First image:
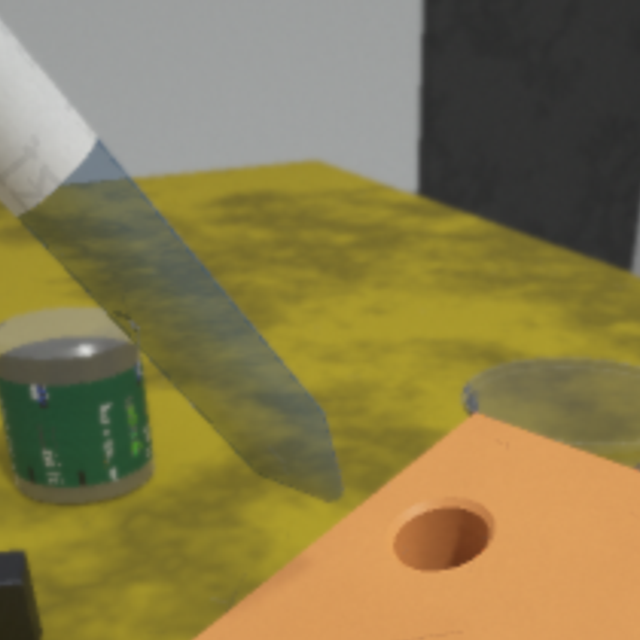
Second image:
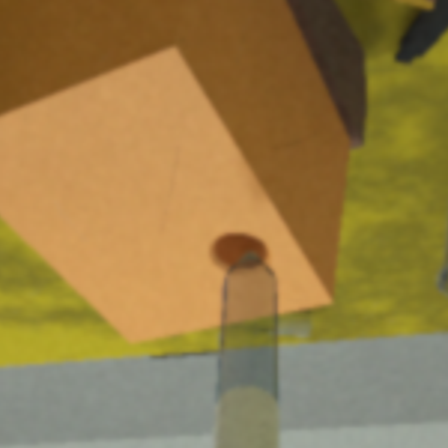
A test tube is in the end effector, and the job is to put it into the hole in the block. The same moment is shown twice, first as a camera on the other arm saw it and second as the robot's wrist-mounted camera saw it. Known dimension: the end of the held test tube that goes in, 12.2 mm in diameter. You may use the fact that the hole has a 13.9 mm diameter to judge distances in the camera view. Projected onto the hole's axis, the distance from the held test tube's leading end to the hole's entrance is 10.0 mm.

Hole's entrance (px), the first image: (439, 533)
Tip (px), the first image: (335, 494)
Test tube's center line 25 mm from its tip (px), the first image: (220, 363)
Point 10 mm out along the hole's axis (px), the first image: (428, 477)
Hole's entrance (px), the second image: (240, 254)
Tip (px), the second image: (251, 257)
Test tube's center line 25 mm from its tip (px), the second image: (249, 323)
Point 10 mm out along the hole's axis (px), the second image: (235, 289)
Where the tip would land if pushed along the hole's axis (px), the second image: (256, 220)
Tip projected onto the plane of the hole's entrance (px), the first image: (350, 548)
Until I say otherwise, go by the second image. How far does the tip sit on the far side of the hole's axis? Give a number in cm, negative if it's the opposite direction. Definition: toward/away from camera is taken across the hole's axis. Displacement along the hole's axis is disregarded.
-1.3
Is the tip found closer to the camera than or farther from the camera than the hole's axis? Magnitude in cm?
1.3 cm closer
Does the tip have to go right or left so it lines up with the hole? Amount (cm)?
0.3 cm left
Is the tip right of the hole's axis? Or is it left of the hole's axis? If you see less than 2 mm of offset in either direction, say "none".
Right
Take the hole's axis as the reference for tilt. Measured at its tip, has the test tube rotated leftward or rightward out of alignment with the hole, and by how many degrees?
Leftward, 3°
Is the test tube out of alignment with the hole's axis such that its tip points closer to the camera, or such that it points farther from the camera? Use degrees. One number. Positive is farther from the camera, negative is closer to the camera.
22
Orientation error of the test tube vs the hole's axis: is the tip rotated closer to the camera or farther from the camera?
Farther
